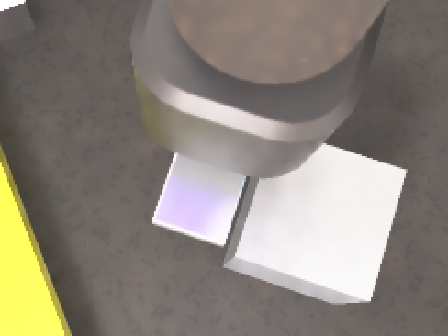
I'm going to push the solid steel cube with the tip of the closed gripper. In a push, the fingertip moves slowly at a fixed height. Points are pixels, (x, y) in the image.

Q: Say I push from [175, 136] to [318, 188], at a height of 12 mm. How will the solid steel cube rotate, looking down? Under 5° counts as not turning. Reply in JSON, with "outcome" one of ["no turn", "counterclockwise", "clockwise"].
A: {"outcome": "clockwise"}
